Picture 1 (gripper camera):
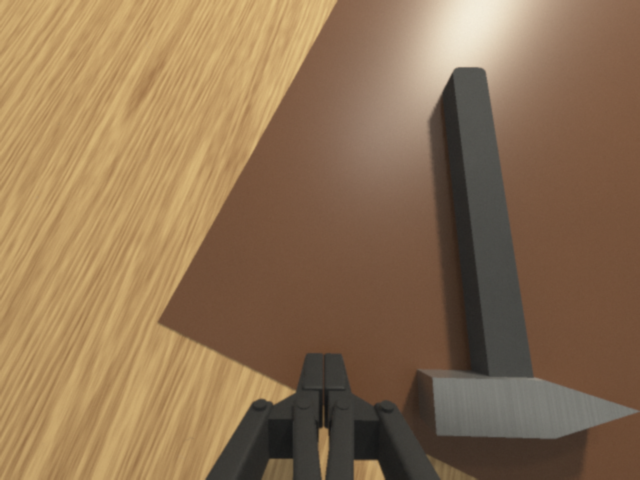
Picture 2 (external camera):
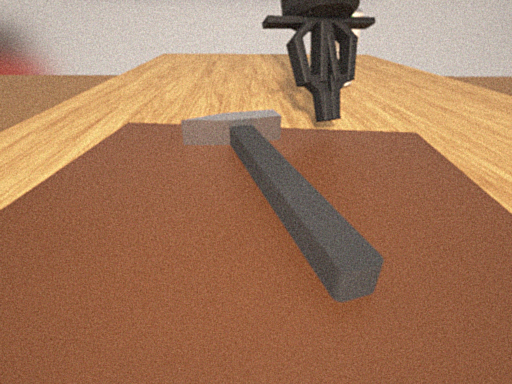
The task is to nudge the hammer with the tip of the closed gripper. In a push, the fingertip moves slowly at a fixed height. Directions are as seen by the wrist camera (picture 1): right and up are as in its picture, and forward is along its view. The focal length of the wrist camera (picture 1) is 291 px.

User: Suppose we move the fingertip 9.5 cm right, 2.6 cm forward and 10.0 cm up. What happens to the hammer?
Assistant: It slides, and turns clockwise by about 15° (seen from above).

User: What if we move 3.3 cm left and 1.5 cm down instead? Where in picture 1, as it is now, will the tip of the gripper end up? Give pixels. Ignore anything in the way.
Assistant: [253, 402]

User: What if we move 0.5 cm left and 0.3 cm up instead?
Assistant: [314, 363]

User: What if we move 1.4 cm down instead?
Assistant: [323, 399]
